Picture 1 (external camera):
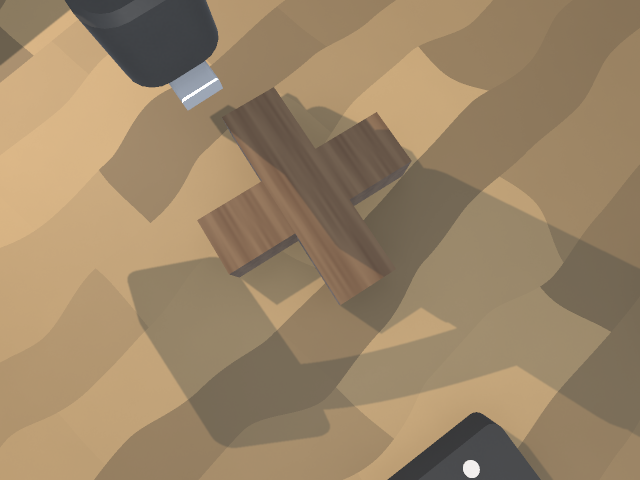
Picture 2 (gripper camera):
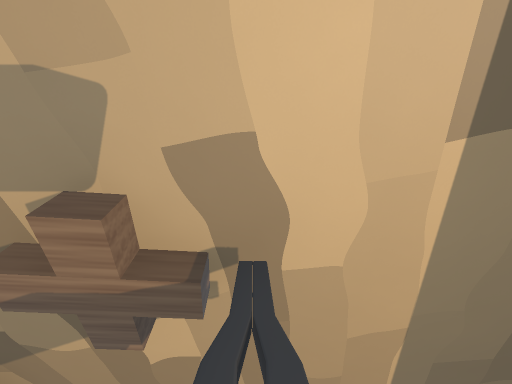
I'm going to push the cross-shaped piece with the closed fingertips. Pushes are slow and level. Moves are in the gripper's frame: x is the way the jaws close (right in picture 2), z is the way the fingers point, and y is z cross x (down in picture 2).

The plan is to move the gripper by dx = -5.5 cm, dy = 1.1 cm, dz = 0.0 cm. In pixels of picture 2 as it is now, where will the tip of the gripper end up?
(146, 283)

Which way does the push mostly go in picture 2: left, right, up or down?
left

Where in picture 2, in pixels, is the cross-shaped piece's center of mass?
(108, 280)

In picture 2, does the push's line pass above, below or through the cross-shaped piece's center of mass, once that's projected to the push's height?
Through it

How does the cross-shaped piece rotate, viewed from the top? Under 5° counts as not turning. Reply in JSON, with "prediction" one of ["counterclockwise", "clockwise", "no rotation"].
{"prediction": "no rotation"}

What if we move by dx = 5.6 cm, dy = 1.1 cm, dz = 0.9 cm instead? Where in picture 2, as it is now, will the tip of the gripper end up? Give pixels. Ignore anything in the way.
(352, 271)

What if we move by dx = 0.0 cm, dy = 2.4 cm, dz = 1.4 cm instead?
(252, 280)

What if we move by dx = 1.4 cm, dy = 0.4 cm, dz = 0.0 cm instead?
(279, 275)

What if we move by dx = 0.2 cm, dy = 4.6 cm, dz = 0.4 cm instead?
(255, 318)

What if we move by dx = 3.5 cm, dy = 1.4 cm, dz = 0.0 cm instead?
(318, 289)
